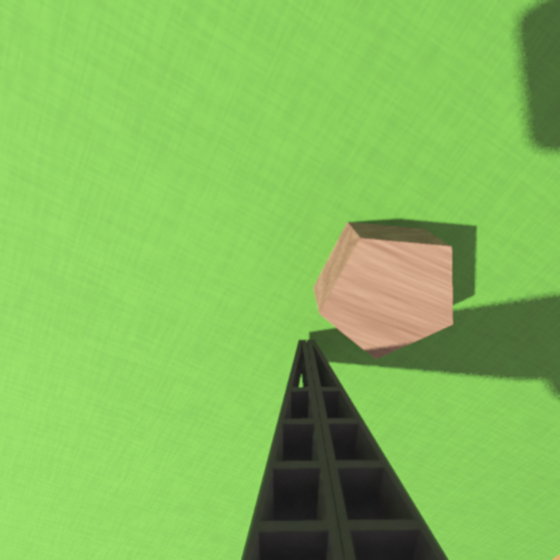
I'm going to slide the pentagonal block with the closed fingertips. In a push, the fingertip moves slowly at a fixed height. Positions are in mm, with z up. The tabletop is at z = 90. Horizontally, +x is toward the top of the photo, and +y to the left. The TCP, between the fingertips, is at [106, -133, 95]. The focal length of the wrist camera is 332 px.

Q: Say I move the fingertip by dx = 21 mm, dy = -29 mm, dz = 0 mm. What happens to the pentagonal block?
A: It slides, and turns counterclockwise by about 40° (seen from above).

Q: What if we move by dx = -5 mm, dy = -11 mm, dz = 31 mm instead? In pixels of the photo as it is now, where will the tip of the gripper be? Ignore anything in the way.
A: [352, 433]

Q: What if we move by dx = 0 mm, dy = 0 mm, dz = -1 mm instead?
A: [305, 351]
